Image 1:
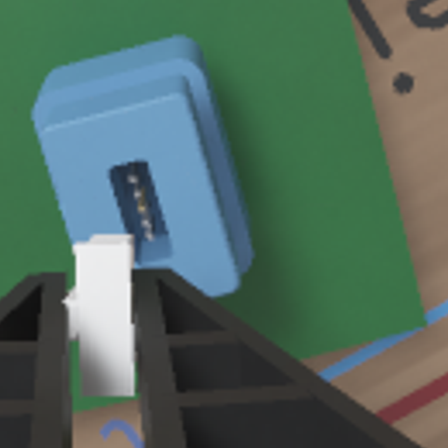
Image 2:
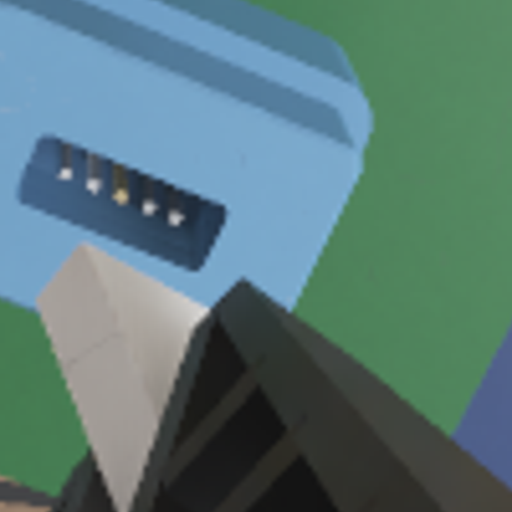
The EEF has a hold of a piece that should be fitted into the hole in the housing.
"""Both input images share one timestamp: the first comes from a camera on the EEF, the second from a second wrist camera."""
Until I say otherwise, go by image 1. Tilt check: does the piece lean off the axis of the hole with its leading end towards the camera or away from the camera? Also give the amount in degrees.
Away, 17 degrees
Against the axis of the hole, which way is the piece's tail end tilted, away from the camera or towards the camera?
Towards
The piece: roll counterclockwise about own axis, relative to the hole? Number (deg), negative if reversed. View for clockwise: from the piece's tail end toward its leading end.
-13
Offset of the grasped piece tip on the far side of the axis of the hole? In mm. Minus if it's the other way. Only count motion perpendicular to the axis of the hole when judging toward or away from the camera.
+1
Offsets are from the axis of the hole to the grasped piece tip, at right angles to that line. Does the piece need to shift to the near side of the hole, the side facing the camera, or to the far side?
near
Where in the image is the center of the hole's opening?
(141, 212)
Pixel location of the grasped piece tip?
(114, 292)
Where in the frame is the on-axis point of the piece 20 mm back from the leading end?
(105, 317)
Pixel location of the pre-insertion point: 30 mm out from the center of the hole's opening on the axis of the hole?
(130, 310)
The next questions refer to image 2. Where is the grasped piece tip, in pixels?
(148, 318)
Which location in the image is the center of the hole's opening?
(121, 203)
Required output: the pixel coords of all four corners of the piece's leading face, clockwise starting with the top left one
(80, 237), (260, 335), (212, 394), (31, 300)
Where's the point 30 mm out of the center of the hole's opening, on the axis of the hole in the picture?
(135, 389)
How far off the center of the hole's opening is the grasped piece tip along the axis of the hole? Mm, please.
24 mm
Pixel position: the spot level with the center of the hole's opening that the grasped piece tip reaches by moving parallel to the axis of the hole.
(135, 178)
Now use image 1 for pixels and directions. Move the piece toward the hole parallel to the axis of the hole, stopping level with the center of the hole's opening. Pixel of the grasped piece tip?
(125, 215)
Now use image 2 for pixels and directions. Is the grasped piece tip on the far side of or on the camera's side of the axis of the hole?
Camera's side
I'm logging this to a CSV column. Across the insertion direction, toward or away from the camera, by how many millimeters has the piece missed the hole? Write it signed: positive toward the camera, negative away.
2
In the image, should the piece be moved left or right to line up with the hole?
Left
